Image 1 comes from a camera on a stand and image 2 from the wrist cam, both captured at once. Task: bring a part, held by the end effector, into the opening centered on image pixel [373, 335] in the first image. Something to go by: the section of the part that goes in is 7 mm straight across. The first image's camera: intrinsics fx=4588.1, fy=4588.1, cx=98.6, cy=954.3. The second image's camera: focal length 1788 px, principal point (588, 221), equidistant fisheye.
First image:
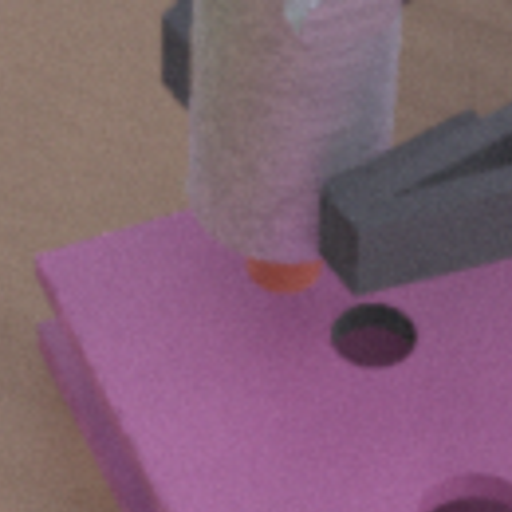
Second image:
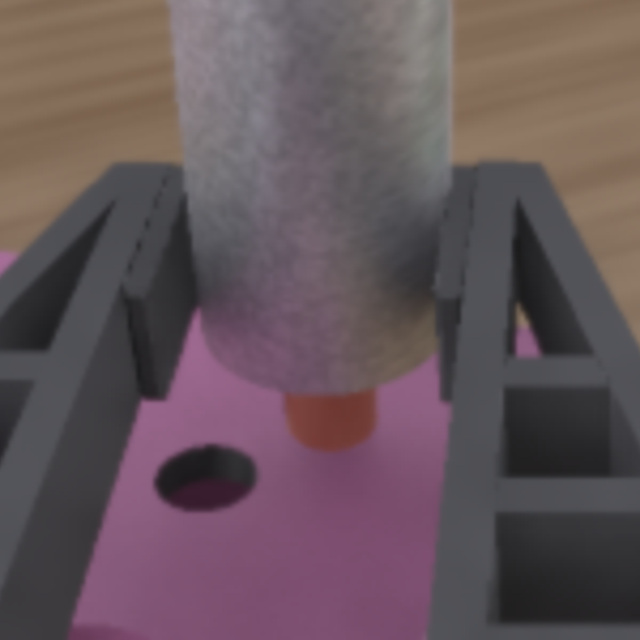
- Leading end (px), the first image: (283, 267)
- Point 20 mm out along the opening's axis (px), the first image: (383, 185)
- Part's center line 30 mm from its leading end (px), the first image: (296, 24)
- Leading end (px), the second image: (332, 422)
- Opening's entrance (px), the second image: (206, 477)
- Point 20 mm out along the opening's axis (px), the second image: (174, 253)
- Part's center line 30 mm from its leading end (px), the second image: (312, 69)
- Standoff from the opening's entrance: 3 mm
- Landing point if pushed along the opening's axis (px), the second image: (334, 450)
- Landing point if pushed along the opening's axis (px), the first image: (282, 287)

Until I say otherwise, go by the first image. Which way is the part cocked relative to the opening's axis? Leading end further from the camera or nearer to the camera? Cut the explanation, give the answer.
Nearer

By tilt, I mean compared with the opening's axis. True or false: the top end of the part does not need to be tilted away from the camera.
True

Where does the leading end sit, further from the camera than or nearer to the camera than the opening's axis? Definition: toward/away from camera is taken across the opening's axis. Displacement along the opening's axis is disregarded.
Further

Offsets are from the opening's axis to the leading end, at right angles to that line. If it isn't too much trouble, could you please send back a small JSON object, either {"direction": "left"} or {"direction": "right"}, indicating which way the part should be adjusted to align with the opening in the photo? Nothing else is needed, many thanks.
{"direction": "right"}

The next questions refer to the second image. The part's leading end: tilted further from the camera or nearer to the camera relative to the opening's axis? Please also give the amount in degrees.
Further, 2°

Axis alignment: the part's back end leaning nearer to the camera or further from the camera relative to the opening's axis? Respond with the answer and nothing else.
Nearer

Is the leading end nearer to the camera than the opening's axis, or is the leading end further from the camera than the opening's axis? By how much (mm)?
Further, 1 mm

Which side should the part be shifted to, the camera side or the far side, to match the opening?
The camera side, 1 mm.
